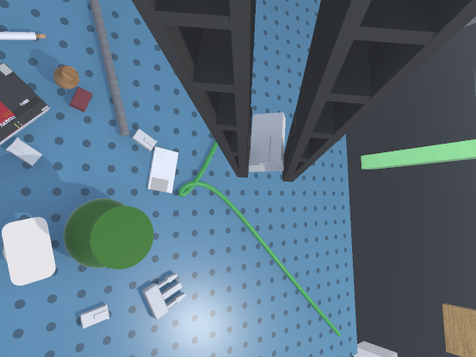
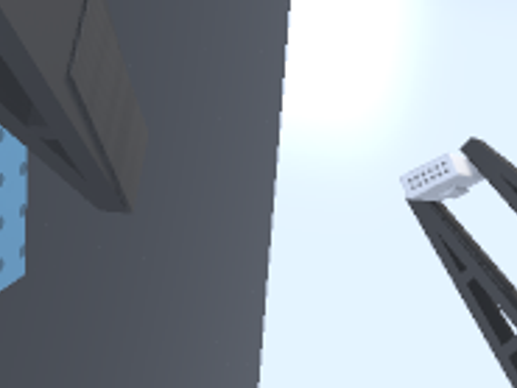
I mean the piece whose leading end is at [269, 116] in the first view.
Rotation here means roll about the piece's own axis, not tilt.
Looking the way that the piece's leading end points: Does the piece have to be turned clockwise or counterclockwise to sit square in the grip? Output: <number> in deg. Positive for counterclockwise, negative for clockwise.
-16

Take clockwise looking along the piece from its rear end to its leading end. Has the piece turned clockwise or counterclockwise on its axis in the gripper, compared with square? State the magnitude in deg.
16 degrees counterclockwise
